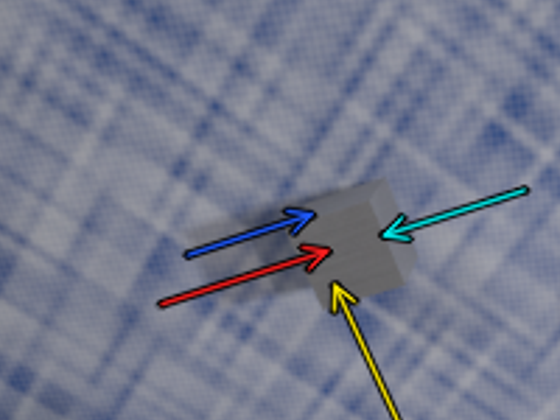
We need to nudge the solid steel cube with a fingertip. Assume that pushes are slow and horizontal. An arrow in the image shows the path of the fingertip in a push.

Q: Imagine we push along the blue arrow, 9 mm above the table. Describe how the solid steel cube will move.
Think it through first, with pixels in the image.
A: The push goes from [187, 255] to [311, 214].
In the image, it goes mostly right.
The center of mass is at [354, 242].
The push's line passes above the center of mass.
Pushing right, above the center of mass, turns it clockwise.
Answer: It slides, and turns clockwise by about 20° (seen from above).
